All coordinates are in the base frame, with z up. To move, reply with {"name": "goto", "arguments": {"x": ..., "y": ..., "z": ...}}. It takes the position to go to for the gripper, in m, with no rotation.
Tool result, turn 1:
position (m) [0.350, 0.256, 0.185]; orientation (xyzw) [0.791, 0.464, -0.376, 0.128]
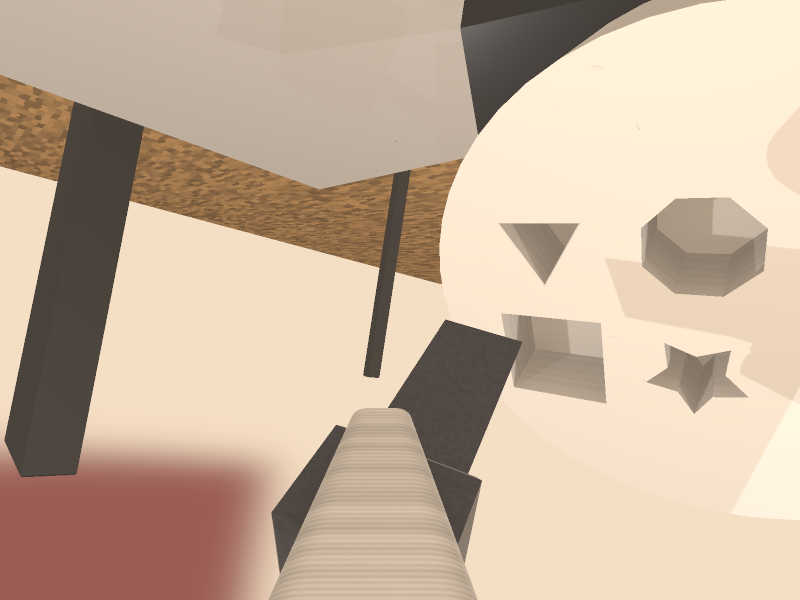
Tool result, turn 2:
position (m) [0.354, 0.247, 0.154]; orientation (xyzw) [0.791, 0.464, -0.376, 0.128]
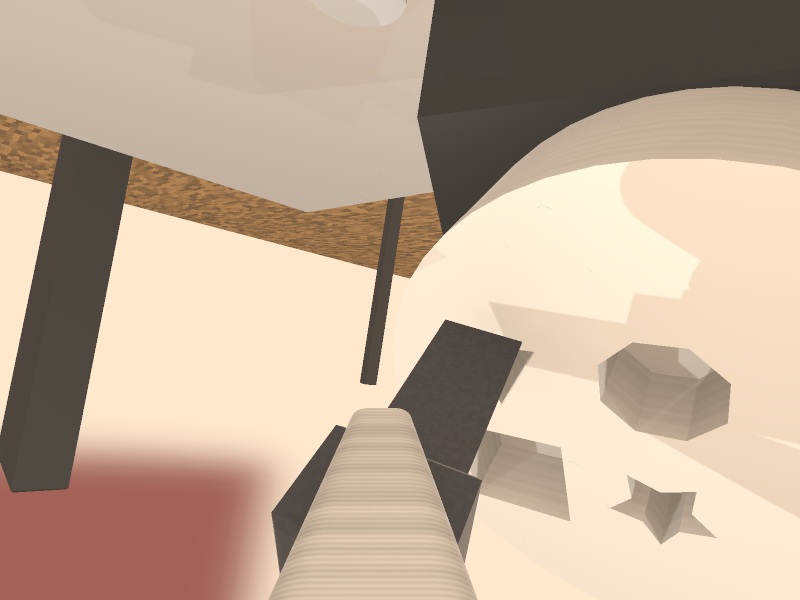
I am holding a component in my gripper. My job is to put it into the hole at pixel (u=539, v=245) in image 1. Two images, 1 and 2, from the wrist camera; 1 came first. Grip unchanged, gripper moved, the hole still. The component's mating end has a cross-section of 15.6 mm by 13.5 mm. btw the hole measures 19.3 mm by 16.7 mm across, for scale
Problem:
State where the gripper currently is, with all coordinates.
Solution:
[0.354, 0.247, 0.154]
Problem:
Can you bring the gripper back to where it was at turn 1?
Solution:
{"name": "goto", "arguments": {"x": 0.350, "y": 0.256, "z": 0.185}}
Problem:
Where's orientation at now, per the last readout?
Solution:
[0.791, 0.464, -0.376, 0.128]
